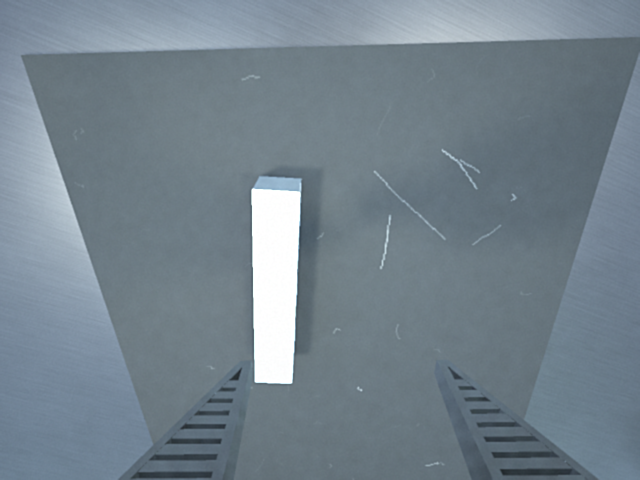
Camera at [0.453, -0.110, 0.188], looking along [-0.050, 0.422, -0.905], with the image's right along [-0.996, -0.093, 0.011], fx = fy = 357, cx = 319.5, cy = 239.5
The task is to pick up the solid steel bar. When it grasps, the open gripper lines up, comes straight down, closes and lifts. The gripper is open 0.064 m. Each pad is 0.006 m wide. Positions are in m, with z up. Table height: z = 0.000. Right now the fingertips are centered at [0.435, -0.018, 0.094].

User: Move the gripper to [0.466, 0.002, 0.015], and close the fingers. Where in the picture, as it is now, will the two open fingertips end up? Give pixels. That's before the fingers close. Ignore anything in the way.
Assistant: [219, 287] and [332, 287]

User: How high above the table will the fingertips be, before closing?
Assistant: 0.015 m

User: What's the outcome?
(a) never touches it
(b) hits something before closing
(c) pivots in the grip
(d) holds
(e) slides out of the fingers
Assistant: d

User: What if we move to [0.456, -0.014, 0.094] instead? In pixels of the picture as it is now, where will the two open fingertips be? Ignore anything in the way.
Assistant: [191, 373] and [373, 373]

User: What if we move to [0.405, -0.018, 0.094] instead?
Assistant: [338, 372] and [518, 372]
